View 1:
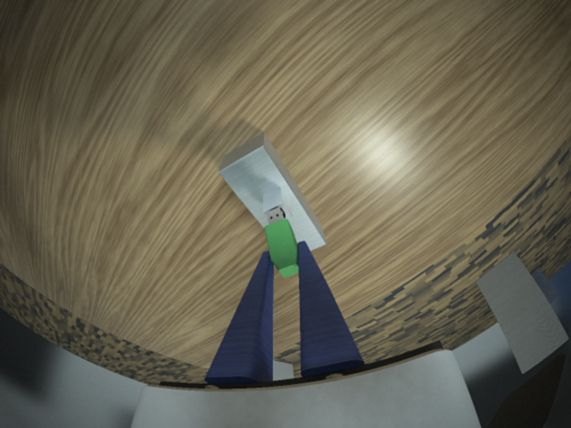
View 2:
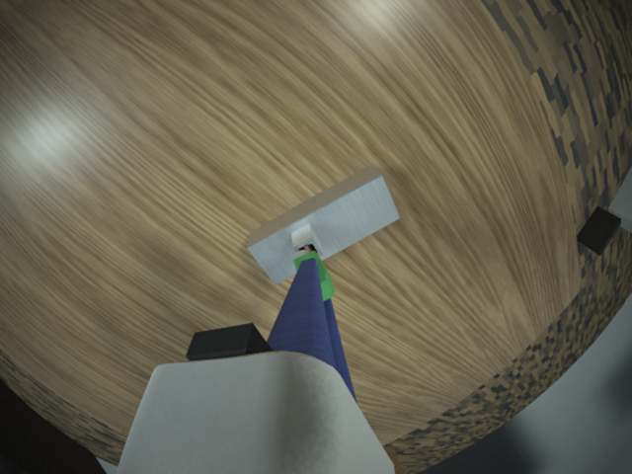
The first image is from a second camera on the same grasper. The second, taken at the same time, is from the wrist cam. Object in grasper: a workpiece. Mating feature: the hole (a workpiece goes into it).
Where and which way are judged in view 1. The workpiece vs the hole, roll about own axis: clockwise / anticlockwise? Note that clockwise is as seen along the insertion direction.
Clockwise
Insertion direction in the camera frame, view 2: [-0.13, -0.44, 0.89]
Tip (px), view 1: (274, 213)
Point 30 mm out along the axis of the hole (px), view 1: (280, 253)
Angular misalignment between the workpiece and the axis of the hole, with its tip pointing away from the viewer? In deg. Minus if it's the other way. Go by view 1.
-6
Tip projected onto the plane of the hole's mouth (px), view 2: (303, 254)
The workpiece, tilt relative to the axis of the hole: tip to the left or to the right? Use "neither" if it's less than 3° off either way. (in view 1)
Left
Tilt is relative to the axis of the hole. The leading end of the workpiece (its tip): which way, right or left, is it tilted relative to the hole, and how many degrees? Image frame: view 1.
Left, 8°
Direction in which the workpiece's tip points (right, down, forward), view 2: [-0.23, -0.31, 0.92]
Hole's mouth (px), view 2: (308, 251)
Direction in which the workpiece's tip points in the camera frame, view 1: [-0.21, -0.67, 0.71]
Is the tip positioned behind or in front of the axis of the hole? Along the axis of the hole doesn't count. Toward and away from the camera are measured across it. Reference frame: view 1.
In front
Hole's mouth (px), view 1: (277, 215)
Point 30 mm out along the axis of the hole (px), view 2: (315, 284)
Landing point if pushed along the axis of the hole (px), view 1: (274, 211)
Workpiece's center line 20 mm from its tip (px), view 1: (281, 240)
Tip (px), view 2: (303, 256)
